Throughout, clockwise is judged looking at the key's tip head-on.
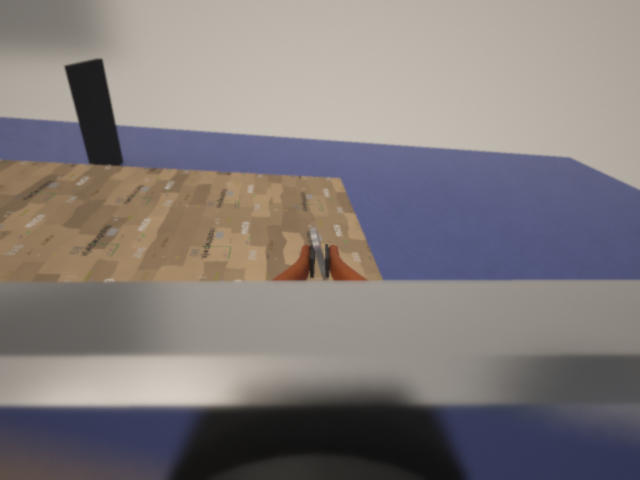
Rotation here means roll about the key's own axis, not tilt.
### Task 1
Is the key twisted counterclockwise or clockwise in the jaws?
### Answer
clockwise
